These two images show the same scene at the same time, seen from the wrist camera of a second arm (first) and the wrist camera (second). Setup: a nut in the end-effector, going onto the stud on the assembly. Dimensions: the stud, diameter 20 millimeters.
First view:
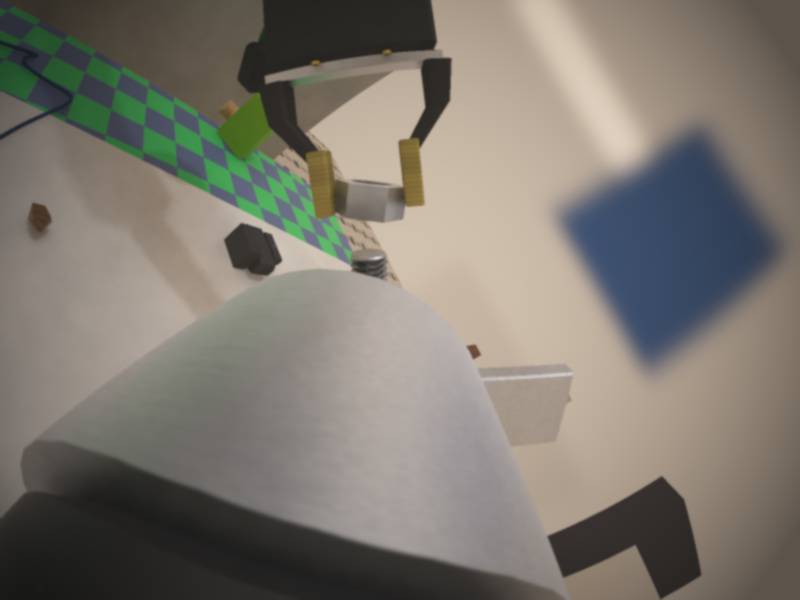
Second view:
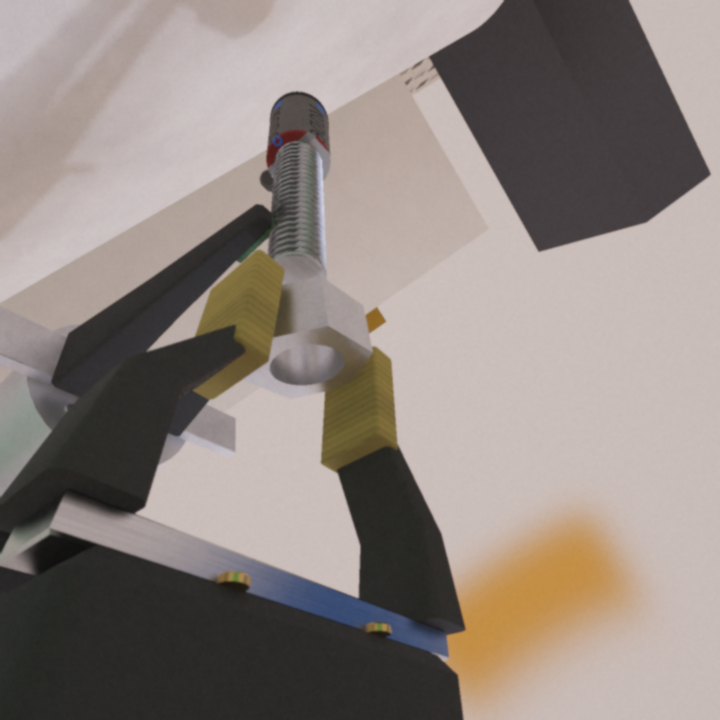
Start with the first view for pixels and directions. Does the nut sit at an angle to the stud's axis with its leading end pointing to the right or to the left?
Left

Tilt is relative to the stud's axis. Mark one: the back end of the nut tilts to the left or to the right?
right

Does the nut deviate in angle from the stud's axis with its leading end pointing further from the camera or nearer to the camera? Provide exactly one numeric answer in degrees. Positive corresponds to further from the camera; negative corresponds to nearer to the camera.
1

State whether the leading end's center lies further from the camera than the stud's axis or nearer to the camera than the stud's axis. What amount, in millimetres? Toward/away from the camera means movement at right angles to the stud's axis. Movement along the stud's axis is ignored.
3 mm further

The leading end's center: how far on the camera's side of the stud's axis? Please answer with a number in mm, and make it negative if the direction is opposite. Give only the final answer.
-3
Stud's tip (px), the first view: [368, 253]
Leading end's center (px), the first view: [367, 215]
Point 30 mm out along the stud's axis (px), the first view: [366, 196]
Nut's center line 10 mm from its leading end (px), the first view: [369, 196]
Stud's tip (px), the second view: [296, 278]
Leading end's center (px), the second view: [301, 318]
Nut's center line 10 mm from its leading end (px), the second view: [305, 345]
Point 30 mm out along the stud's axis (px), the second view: [295, 348]
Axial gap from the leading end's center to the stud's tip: 20 mm
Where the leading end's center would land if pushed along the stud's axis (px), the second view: [302, 273]
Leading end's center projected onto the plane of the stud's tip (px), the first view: [368, 251]
